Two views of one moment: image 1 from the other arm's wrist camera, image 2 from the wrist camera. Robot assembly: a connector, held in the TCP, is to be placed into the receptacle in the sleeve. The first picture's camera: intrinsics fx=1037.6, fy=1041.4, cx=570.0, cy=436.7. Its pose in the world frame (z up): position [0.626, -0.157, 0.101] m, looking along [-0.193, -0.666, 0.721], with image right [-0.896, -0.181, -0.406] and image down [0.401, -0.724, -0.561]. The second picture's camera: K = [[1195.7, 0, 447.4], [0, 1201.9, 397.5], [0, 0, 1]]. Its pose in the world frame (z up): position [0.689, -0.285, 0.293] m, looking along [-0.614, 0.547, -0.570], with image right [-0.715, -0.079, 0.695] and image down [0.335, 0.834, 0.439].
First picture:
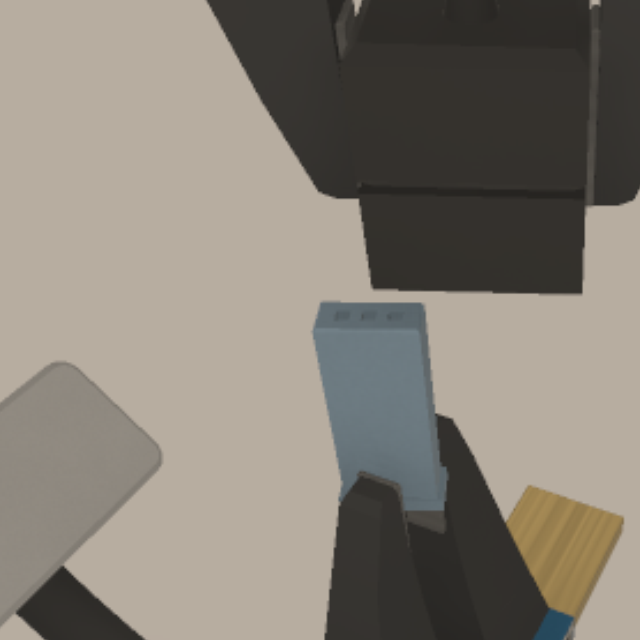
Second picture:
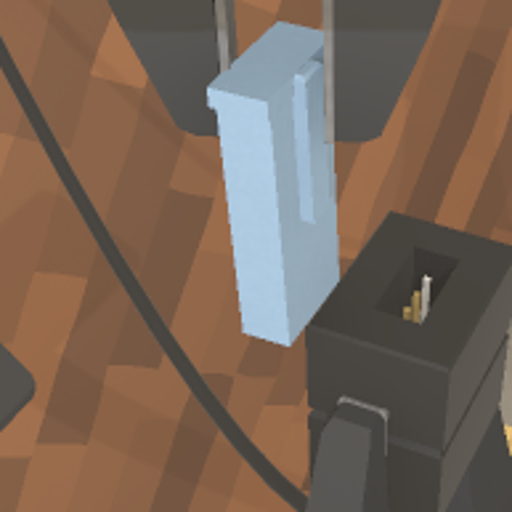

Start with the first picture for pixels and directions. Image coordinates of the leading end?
[369, 315]

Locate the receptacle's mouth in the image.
[482, 249]

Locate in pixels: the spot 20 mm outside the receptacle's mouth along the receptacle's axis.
[489, 374]

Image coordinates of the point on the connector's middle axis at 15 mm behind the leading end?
[383, 412]

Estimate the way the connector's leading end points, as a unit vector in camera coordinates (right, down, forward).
[0.02, -0.72, -0.70]

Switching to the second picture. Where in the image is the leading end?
[292, 308]

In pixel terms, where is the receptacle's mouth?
[417, 283]

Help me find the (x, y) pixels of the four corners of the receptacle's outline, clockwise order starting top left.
[414, 246], [460, 260], [421, 323], [372, 308]

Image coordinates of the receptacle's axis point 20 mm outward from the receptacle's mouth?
[425, 134]

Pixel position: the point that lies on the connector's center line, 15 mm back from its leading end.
[283, 192]

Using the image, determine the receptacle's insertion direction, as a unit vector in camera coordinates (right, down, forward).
[-0.06, 0.70, 0.71]

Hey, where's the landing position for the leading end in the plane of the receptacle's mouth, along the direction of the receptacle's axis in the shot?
[293, 324]

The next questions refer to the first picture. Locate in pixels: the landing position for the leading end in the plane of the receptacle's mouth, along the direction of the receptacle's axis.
[366, 298]

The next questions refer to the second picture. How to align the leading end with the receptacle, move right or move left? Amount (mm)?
Right, 14 mm

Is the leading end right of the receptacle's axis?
No

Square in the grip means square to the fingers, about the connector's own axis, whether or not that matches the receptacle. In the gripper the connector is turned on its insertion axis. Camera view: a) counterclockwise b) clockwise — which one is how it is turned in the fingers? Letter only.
b

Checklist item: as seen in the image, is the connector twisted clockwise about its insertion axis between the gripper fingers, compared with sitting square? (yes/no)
Yes

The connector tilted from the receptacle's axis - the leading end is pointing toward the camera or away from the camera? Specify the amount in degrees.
Toward, 1°

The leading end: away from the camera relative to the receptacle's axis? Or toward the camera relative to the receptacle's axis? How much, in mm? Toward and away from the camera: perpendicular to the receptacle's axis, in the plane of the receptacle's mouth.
Toward, 7 mm

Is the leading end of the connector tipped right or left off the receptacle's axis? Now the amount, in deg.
Right, 2°

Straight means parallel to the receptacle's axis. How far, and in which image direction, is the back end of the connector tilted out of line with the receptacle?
2° to the left
